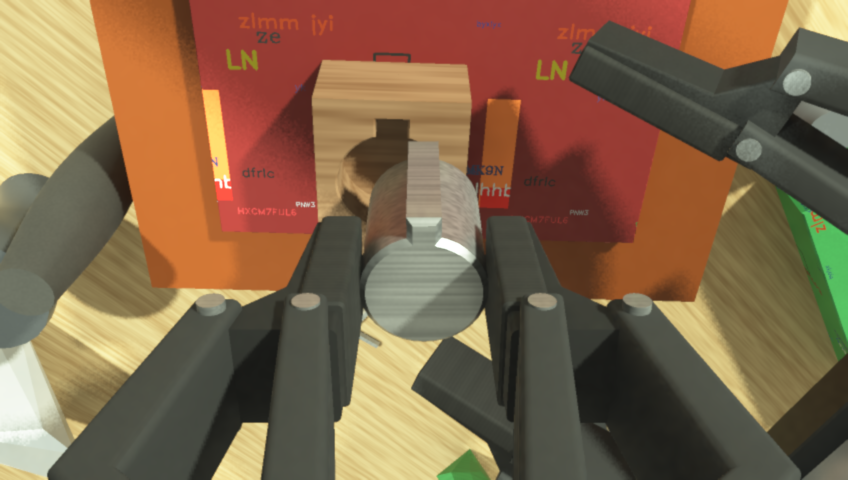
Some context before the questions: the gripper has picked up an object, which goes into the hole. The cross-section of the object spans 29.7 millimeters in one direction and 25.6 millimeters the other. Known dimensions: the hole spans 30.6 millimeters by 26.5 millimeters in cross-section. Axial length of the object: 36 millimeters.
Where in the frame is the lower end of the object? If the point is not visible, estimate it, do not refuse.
x=423, y=204

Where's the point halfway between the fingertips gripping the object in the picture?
x=424, y=261

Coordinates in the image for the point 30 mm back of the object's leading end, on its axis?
x=423, y=276

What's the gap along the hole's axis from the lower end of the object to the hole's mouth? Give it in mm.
9 mm

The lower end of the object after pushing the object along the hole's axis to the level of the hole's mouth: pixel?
x=423, y=185

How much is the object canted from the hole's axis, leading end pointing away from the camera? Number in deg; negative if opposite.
3.3

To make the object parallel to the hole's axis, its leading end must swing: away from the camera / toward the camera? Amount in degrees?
Toward, 3.3 degrees

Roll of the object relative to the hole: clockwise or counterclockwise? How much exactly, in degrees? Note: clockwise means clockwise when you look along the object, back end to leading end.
Counterclockwise, 2.0 degrees
